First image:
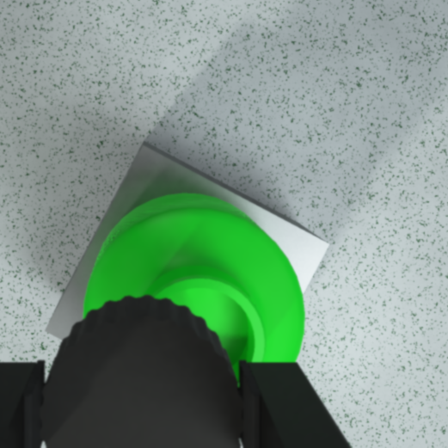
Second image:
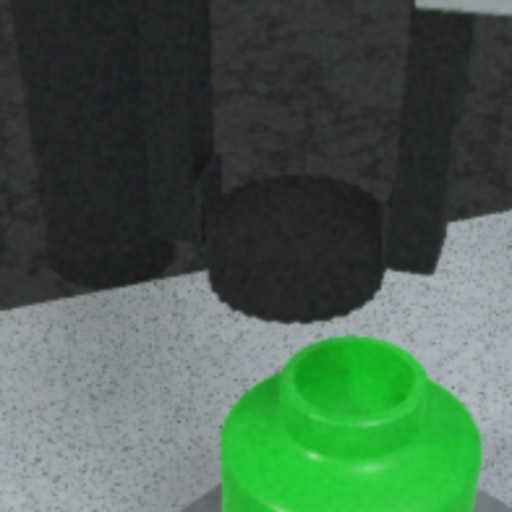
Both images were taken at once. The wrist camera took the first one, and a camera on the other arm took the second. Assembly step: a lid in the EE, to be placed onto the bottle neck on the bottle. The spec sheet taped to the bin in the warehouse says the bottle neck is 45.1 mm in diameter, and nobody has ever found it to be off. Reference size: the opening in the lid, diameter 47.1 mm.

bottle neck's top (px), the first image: (199, 342)
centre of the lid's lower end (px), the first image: (141, 386)
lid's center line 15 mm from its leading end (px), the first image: (141, 413)
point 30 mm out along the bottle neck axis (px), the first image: (209, 383)
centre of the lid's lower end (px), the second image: (295, 273)
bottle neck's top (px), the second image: (353, 377)
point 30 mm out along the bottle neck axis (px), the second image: (359, 294)
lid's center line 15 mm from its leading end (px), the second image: (296, 227)
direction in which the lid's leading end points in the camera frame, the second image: [0.05, 0.70, 0.71]
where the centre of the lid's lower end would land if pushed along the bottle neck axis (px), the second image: (293, 366)
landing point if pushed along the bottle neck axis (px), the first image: (142, 340)
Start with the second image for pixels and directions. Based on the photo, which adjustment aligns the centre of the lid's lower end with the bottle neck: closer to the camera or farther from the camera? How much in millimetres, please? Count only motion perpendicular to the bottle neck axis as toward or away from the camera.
closer, 4.7 mm
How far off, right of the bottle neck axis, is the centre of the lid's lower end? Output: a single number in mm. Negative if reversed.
-18.6
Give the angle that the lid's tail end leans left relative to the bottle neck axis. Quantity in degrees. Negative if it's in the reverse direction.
0
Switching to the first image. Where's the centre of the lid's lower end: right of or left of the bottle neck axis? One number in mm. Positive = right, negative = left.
-19.0
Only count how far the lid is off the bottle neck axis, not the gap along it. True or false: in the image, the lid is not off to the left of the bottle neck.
False
